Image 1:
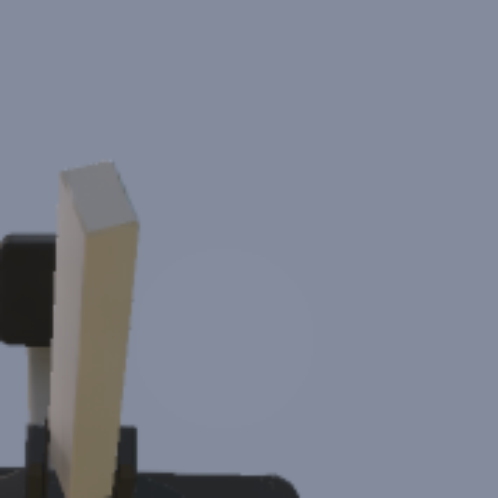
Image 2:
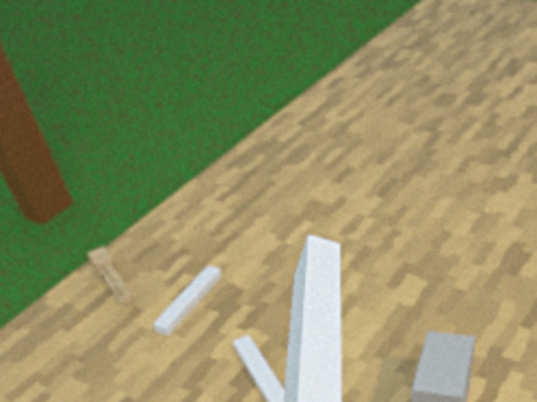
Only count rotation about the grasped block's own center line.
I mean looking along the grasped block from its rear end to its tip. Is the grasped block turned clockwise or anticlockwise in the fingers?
clockwise

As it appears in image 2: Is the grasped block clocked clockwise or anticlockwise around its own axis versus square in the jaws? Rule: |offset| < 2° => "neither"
clockwise

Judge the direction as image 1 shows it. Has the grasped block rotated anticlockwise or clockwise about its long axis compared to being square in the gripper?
anticlockwise
